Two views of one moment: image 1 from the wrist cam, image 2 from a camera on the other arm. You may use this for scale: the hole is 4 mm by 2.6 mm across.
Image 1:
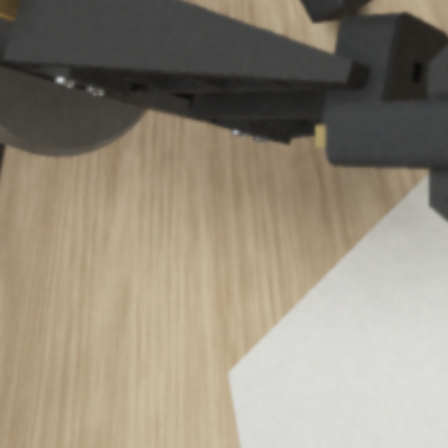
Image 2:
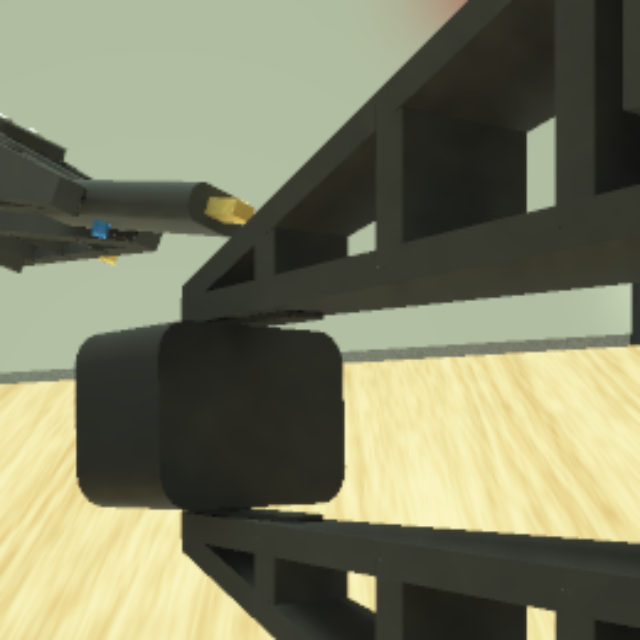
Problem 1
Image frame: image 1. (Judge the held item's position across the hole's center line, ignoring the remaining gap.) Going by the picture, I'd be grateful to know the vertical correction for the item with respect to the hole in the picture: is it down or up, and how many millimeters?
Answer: Up, 12.5 mm

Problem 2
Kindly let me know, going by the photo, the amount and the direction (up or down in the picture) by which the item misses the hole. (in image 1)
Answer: Down, 12.5 mm

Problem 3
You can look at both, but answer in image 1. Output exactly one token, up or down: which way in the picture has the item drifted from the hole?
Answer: down

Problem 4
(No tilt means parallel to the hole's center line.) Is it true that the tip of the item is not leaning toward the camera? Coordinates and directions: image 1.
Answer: Yes

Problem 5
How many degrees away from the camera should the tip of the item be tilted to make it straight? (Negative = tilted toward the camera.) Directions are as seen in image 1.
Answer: -12°

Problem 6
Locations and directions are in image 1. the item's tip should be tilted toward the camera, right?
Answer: yes

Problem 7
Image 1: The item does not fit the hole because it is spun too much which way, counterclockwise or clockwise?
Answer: counterclockwise

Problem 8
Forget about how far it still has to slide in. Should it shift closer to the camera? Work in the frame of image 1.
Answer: No

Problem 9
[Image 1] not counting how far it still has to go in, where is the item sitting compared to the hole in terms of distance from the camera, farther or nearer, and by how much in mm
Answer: nearer, 31.0 mm

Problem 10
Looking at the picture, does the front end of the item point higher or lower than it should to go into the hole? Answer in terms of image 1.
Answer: lower
